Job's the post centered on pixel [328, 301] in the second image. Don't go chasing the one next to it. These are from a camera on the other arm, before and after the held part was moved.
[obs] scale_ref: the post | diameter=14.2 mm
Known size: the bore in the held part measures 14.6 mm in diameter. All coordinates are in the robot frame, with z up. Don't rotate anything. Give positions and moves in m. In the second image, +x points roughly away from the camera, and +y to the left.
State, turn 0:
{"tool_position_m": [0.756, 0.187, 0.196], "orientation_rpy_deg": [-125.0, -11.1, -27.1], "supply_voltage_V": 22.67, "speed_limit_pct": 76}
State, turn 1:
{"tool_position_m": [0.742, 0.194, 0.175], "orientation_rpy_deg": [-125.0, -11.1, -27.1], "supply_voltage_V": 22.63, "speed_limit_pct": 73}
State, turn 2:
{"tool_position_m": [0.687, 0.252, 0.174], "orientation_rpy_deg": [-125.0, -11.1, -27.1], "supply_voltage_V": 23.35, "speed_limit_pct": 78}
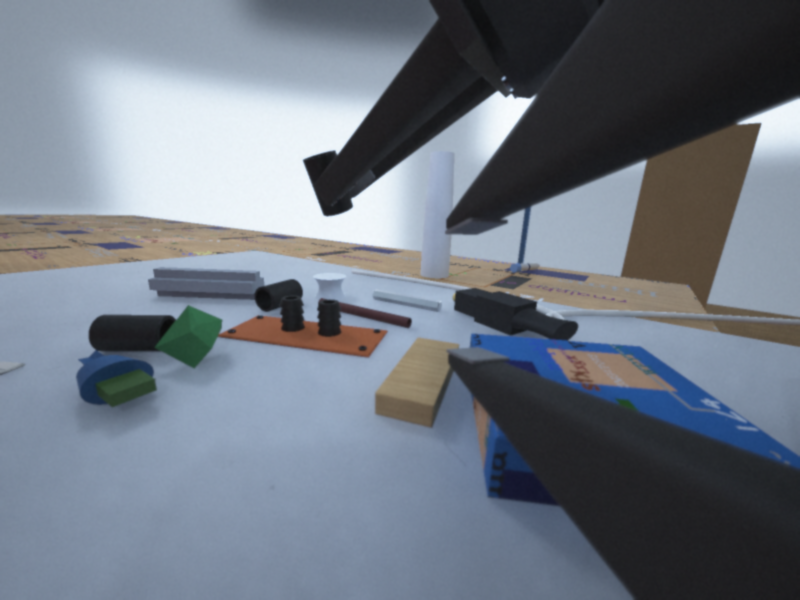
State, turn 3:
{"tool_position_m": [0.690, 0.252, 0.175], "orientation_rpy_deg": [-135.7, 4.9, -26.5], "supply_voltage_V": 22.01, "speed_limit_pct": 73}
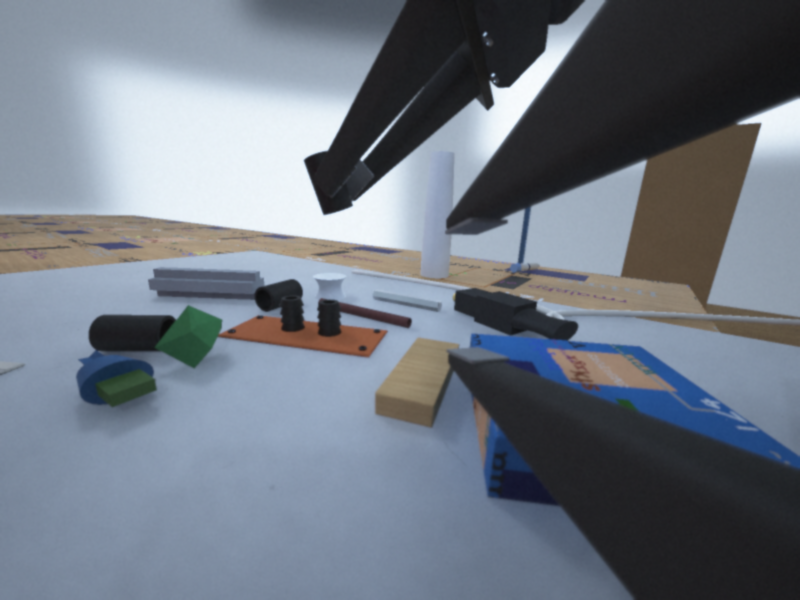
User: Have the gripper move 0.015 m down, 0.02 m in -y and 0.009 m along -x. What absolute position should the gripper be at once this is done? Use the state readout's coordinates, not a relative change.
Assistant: [0.681, 0.232, 0.160]

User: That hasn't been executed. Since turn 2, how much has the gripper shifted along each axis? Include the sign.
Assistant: [0.003, 0.000, 0.001]
